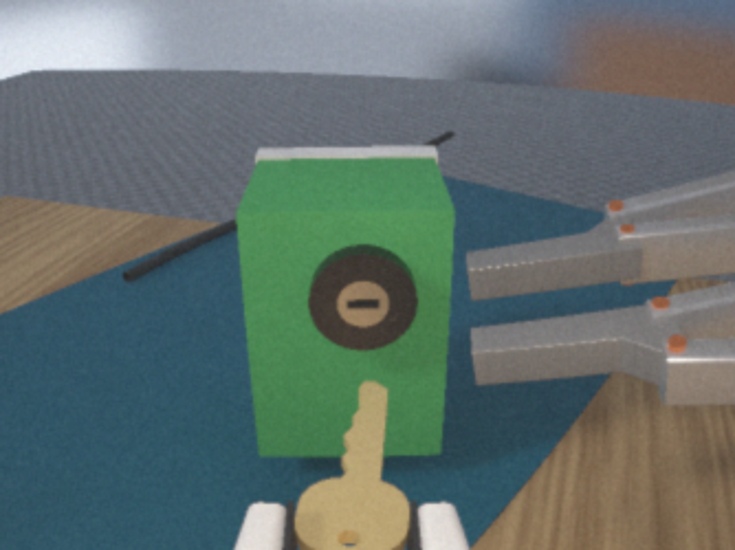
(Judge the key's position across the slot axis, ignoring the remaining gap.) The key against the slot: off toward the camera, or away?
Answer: toward the camera
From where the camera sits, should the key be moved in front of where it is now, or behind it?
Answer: behind
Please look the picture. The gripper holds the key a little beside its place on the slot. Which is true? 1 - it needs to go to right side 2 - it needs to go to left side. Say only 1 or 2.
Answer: 2
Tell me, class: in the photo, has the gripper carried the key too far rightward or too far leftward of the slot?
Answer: It has carried it too far rightward.
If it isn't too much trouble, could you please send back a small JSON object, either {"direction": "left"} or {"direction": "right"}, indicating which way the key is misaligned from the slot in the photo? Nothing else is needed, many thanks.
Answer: {"direction": "right"}
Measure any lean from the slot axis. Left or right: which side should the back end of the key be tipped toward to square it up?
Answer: Right
